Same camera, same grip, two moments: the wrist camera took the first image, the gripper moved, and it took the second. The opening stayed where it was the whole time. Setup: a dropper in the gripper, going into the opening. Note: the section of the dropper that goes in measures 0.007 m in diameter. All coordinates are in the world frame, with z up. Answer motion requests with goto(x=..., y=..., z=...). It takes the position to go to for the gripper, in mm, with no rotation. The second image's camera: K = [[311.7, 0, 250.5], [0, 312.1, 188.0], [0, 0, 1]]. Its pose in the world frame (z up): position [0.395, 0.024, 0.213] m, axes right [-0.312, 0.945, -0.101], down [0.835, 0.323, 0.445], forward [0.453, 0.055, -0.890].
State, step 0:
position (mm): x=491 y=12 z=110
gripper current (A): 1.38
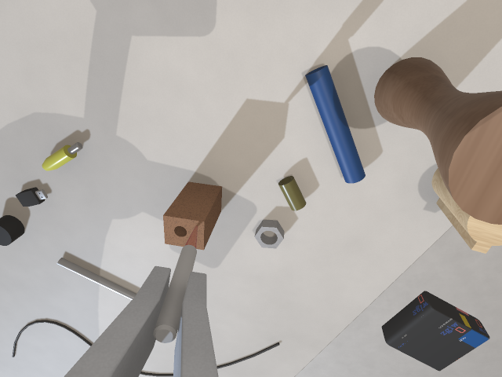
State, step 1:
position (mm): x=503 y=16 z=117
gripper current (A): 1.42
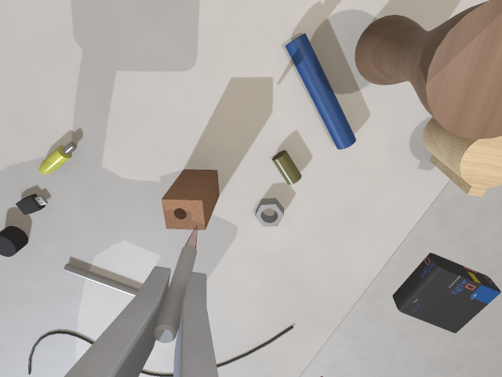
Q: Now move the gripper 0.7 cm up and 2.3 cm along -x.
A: goto(x=480, y=16, z=124)
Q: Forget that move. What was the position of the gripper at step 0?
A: x=491 y=12 z=110
